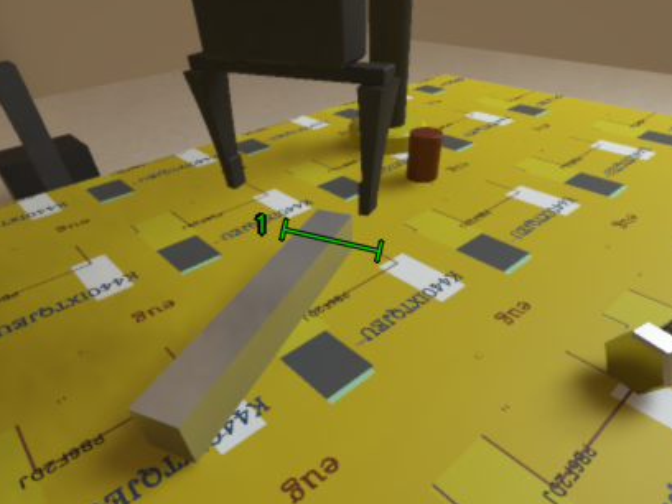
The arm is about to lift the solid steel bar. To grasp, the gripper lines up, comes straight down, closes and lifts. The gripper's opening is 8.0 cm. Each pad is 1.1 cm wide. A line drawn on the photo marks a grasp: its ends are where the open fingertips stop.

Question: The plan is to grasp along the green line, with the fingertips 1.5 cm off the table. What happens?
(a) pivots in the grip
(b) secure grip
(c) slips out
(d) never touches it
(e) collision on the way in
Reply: a
